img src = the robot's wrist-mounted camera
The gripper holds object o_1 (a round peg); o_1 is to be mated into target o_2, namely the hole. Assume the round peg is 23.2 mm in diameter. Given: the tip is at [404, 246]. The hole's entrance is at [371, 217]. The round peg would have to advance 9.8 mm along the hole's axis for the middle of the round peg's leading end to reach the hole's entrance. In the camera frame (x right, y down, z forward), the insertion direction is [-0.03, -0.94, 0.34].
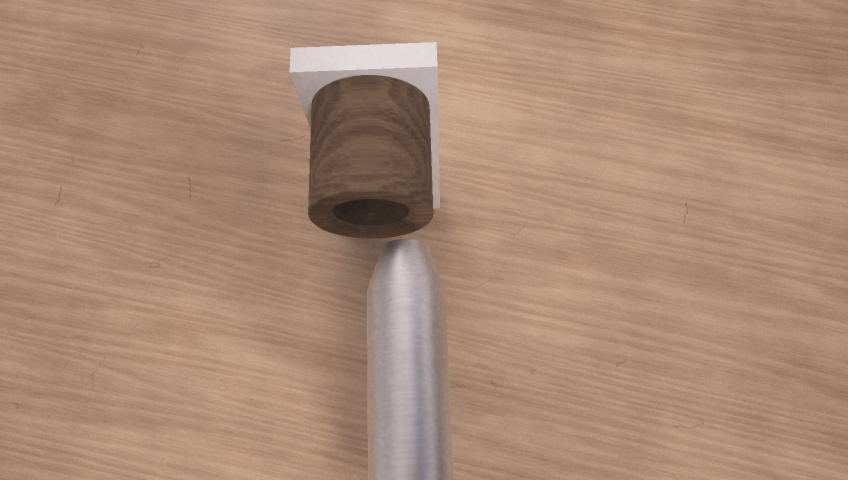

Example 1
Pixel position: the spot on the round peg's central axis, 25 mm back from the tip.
[407, 327]
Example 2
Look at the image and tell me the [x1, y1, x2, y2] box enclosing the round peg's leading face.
[382, 238, 427, 254]
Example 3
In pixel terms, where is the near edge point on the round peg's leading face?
[405, 238]
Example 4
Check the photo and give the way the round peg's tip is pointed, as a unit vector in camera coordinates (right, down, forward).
[-0.03, -0.94, 0.33]
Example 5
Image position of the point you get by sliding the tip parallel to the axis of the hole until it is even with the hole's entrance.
[404, 216]
